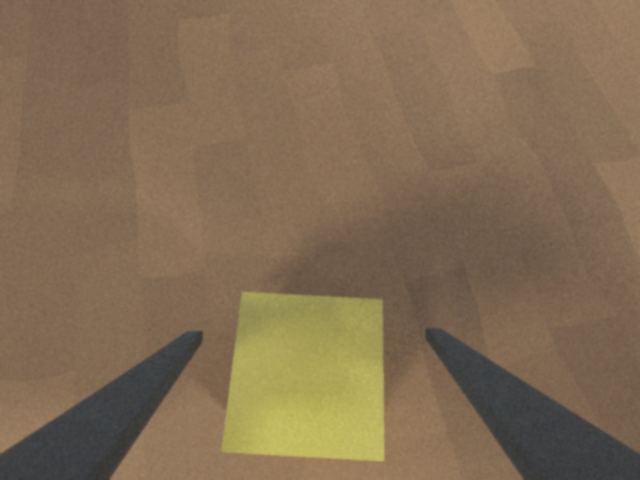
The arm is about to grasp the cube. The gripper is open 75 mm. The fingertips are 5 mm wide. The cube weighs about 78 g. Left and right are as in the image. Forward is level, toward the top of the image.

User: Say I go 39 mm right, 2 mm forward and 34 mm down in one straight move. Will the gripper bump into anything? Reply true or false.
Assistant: true
